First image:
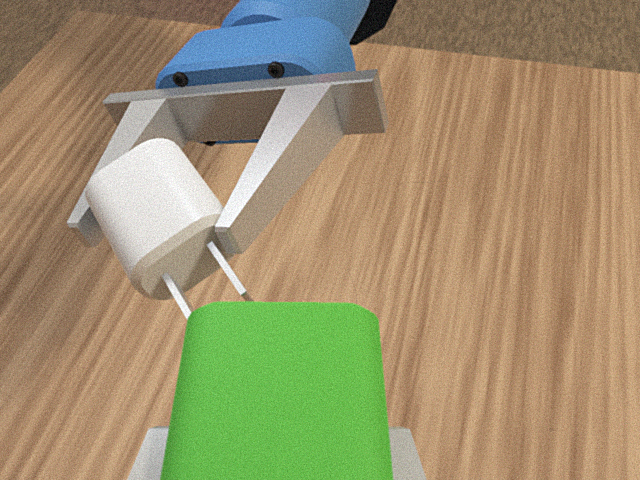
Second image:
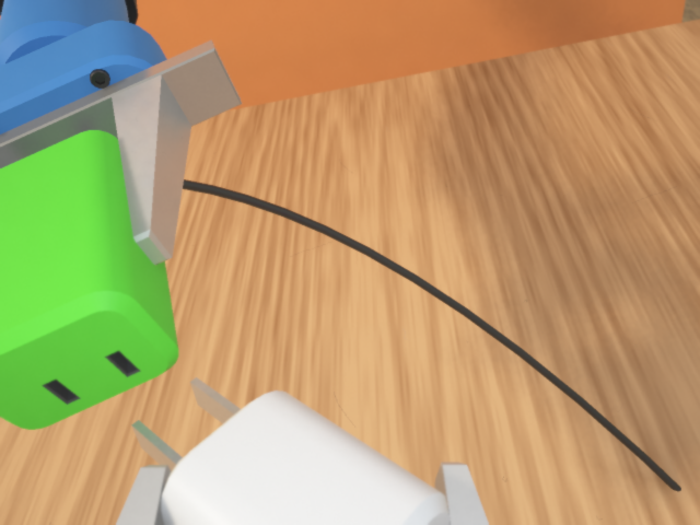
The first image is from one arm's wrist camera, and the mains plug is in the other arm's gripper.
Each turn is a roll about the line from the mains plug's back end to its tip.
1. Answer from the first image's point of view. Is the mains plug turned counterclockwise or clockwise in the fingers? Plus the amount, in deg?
9.2 degrees clockwise

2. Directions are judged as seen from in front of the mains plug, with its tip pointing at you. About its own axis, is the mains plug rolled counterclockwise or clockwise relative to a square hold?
clockwise

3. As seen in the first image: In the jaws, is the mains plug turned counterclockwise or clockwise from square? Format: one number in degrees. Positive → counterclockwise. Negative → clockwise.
-9.2

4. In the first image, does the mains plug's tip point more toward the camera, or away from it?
toward

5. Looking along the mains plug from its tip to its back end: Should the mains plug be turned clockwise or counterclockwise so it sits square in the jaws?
counterclockwise
